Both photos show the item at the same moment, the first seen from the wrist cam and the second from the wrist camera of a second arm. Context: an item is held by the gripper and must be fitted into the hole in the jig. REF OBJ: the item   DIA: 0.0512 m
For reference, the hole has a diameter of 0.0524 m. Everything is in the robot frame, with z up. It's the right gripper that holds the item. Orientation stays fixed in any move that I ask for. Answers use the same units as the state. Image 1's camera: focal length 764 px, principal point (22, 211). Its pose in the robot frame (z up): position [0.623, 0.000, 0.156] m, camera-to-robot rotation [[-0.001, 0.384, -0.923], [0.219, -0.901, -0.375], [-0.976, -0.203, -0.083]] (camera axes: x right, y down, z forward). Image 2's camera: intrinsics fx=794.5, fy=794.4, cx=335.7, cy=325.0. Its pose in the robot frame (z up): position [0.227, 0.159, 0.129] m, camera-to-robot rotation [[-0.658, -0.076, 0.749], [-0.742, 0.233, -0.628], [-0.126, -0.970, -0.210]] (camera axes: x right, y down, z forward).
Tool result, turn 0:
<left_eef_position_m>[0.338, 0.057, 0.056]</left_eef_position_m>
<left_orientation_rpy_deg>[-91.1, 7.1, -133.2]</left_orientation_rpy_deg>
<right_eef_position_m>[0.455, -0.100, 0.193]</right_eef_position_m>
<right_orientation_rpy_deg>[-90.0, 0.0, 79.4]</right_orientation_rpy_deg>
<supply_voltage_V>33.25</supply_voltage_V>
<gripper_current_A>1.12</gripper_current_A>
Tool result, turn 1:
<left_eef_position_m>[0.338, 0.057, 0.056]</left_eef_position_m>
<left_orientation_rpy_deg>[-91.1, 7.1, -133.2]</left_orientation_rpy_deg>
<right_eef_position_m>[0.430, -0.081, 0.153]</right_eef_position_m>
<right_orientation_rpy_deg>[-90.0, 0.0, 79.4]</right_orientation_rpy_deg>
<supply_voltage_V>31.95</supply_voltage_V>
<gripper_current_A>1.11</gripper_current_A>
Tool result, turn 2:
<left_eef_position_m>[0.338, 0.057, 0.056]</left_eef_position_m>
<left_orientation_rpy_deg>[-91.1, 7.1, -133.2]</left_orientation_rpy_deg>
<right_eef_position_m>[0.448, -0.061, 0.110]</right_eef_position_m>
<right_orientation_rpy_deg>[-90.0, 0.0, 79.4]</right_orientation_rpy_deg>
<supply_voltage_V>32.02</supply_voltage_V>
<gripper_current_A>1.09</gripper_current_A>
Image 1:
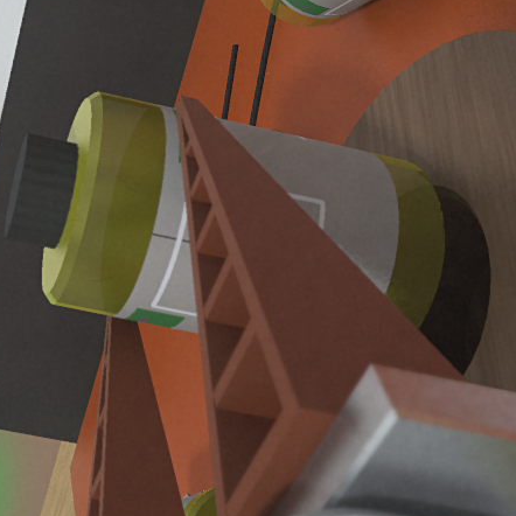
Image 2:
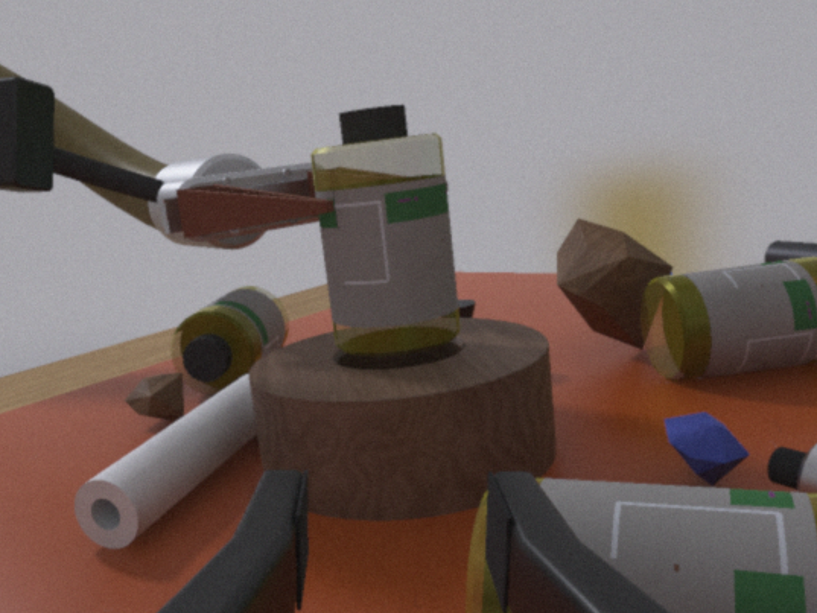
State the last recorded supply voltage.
32.02 V

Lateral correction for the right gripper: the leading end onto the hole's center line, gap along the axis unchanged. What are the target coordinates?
[0.454, -0.066, 0.110]
